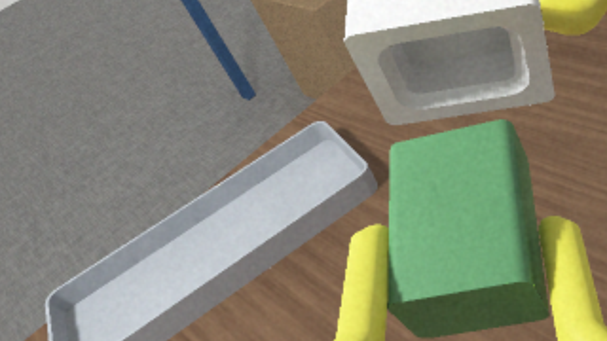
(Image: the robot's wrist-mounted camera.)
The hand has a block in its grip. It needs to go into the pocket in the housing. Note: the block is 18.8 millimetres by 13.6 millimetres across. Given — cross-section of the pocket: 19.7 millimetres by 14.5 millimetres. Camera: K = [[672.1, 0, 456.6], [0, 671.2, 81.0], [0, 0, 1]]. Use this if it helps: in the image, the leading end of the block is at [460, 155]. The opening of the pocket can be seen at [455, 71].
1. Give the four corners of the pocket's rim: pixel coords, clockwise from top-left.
[386, 53], [507, 33], [519, 87], [410, 104]
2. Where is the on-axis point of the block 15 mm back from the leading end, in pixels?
[466, 246]
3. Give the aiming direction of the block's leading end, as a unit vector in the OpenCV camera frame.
[-0.05, -0.76, 0.64]
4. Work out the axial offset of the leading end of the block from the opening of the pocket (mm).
16.8
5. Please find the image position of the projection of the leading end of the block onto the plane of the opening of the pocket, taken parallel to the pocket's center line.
[456, 69]
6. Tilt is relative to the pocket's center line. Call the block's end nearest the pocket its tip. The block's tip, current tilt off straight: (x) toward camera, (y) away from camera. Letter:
y
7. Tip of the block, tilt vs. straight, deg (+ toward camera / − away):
-2°
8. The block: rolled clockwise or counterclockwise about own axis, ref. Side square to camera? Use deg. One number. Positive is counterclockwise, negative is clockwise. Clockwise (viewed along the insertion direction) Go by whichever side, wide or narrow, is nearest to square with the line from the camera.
15
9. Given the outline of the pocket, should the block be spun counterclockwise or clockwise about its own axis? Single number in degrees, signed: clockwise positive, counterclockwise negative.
5
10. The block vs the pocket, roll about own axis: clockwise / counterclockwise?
counterclockwise
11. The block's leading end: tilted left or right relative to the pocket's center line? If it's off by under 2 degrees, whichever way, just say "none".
none
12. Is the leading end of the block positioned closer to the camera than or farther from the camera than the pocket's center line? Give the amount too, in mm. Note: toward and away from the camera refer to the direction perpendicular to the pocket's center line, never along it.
0.4 mm closer
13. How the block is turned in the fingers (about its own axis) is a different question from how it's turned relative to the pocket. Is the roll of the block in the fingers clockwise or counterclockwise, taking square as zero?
counterclockwise
